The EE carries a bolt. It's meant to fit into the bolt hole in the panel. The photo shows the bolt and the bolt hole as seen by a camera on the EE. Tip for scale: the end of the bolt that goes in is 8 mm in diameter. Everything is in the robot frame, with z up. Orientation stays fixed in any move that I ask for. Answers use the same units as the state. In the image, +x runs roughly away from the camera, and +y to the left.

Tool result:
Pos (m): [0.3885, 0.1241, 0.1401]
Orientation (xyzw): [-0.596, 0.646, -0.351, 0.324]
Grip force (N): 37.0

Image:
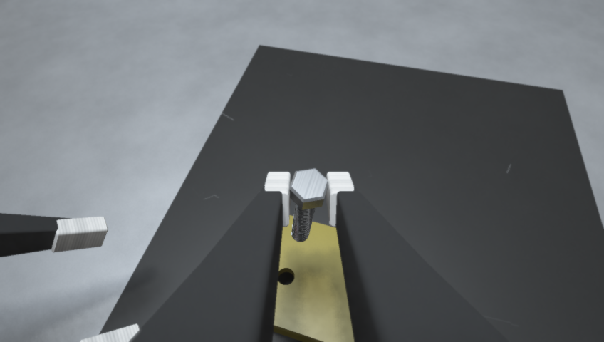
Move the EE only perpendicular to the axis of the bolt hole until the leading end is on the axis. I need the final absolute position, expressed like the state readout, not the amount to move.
[0.3833, 0.1322, 0.1401]
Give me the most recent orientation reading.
[-0.596, 0.646, -0.351, 0.324]
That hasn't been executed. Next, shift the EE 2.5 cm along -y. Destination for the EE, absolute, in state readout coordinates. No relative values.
[0.3885, 0.0991, 0.1401]
